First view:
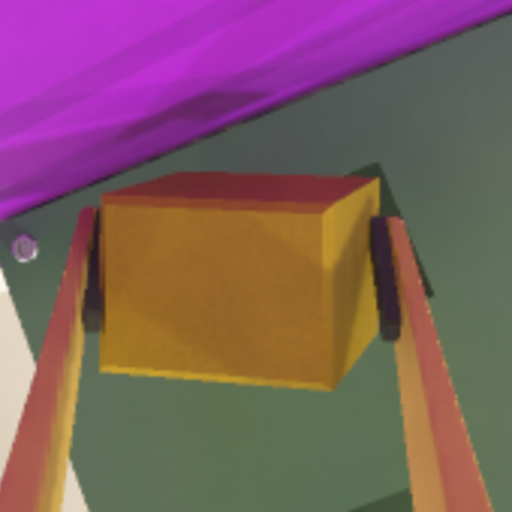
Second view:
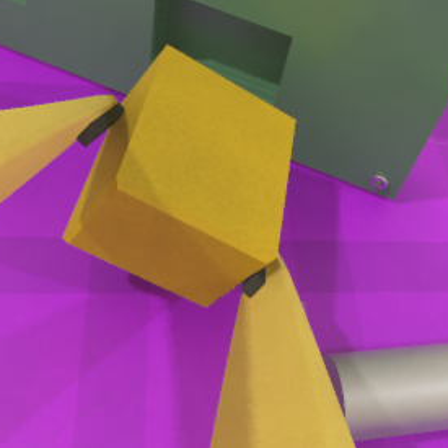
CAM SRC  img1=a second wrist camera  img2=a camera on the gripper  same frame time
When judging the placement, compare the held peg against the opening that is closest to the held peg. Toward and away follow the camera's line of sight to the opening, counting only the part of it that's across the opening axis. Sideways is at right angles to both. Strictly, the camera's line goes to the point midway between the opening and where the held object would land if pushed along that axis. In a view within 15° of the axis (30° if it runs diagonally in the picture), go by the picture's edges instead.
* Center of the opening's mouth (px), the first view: (317, 263)
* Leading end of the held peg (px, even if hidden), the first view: (279, 248)
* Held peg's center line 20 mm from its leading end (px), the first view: (244, 270)
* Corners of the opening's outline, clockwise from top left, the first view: (202, 231), (378, 160), (434, 295), (255, 366)
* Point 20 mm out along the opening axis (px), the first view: (309, 271)
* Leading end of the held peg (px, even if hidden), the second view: (205, 110)
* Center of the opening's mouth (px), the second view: (216, 51)
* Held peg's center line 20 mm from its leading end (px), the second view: (185, 182)
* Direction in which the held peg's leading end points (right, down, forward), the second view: [0.14, -0.65, 0.75]
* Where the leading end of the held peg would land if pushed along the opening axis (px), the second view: (228, 71)
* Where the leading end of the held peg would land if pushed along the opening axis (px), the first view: (286, 244)
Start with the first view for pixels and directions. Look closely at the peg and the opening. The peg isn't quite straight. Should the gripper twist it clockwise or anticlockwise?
anticlockwise
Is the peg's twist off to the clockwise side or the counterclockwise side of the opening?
clockwise
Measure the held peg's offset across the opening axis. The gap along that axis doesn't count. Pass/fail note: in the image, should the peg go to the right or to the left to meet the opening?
To the right
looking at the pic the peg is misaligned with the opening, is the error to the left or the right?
to the left
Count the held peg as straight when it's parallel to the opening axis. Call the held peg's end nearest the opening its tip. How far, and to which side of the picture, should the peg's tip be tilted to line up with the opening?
9.5° to the left
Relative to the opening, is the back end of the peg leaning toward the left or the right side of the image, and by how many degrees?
Toward the left side, 9.5 degrees
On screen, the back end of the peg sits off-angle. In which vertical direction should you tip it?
Up
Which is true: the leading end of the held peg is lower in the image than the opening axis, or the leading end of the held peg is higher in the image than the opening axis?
Higher
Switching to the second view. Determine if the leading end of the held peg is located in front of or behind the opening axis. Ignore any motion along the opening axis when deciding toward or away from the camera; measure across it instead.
Behind
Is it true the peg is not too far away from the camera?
No
